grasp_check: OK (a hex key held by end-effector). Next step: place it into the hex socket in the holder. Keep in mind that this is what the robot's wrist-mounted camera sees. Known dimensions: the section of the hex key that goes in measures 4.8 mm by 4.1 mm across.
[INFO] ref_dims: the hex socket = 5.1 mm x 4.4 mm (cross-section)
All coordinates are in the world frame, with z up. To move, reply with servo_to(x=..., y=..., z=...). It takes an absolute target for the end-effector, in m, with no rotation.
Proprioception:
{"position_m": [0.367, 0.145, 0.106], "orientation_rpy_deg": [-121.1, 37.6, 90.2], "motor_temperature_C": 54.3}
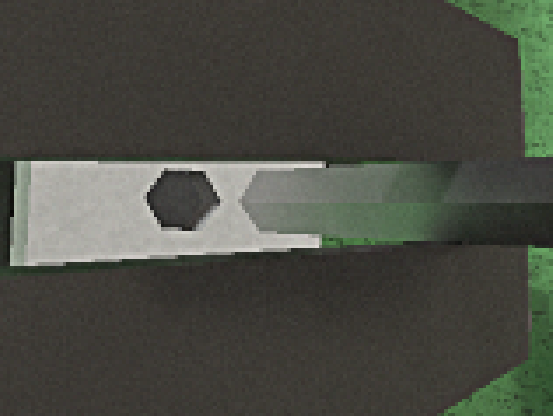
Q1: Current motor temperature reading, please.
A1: 54.3 C
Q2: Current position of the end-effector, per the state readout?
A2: [0.367, 0.145, 0.106]
